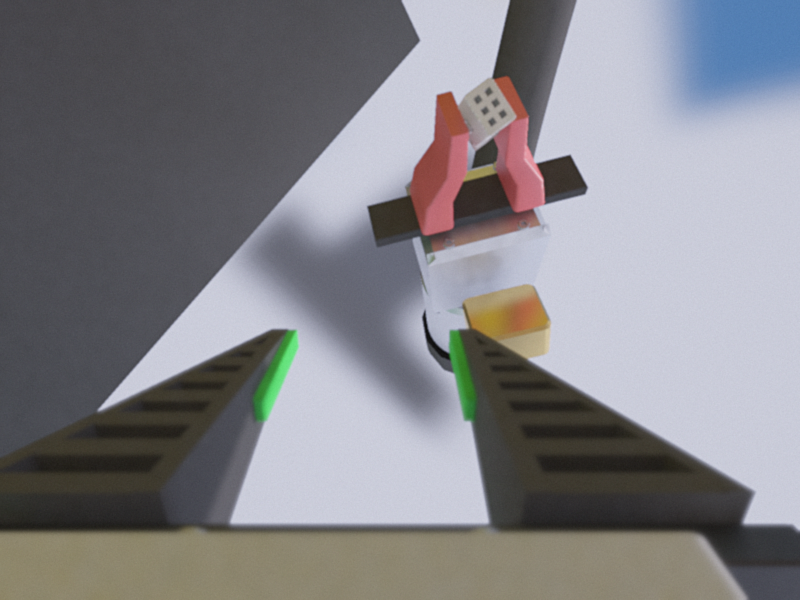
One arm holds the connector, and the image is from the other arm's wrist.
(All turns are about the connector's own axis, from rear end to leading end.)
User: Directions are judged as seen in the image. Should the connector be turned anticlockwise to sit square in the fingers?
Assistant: No
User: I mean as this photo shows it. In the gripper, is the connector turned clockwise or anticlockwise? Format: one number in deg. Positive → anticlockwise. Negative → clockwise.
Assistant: 22
